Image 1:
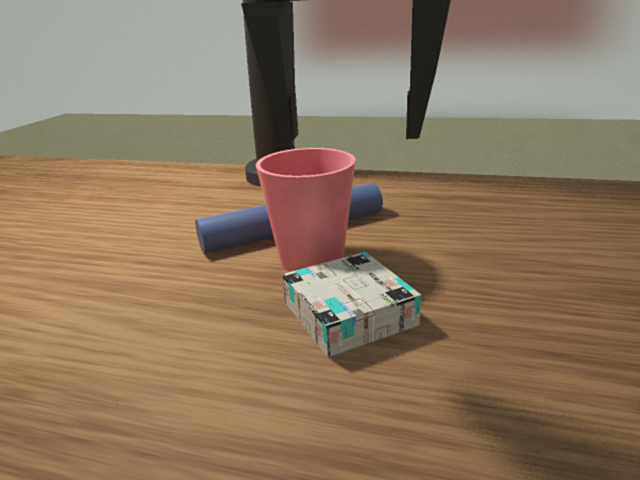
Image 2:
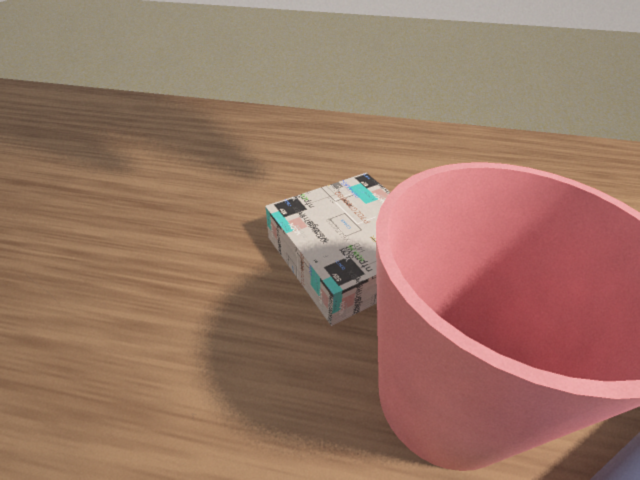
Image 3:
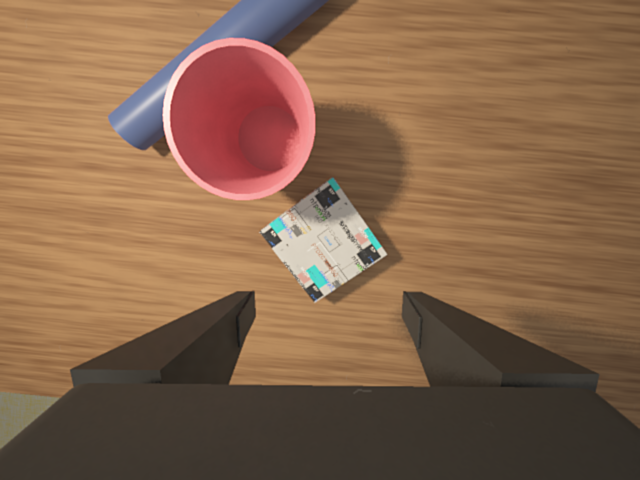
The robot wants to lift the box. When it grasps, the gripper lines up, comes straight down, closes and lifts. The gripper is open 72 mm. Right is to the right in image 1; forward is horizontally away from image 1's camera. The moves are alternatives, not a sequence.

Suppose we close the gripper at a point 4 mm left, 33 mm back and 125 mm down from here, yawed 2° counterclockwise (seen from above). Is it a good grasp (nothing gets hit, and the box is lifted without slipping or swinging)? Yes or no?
No

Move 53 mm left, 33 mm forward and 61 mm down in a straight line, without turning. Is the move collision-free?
Yes

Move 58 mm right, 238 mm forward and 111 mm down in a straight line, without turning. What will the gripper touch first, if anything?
The cup
